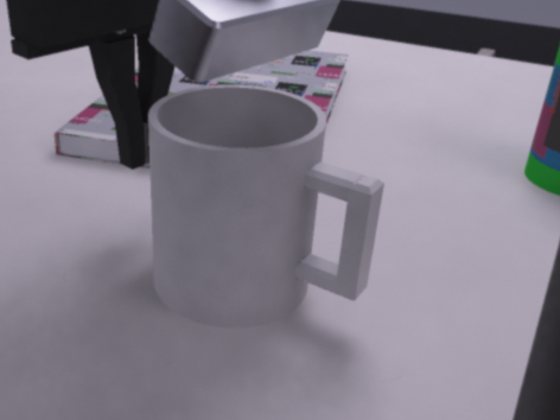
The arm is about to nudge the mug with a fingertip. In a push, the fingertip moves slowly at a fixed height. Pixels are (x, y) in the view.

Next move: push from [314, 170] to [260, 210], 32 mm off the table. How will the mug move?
It slides along with almost no turn.
